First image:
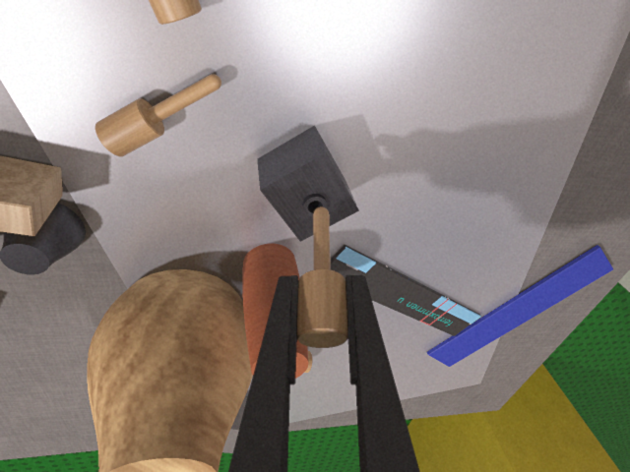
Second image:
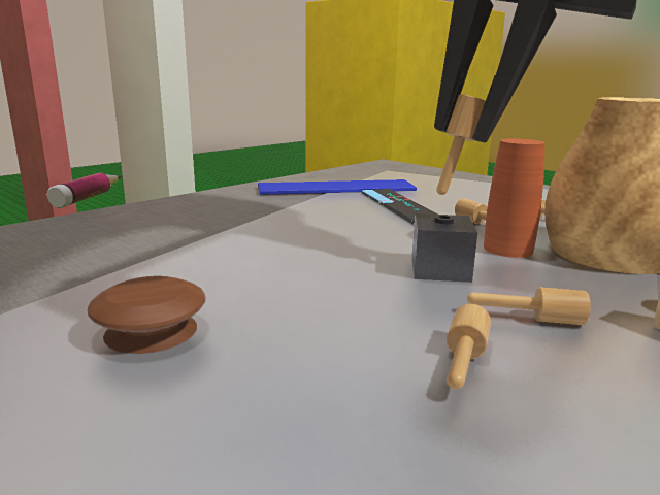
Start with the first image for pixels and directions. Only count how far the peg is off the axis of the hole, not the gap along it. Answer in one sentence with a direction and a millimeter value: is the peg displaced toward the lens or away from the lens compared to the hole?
It is displaced 9.1 mm toward the lens.
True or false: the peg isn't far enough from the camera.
True
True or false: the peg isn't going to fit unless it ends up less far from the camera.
False
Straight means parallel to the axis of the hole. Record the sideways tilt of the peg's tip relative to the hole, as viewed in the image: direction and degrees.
Right, 12.6°
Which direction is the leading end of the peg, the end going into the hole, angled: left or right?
right
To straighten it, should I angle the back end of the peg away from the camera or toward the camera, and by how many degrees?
Toward the camera, 12.0 degrees
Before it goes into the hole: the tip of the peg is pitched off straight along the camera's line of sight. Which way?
Toward the lens
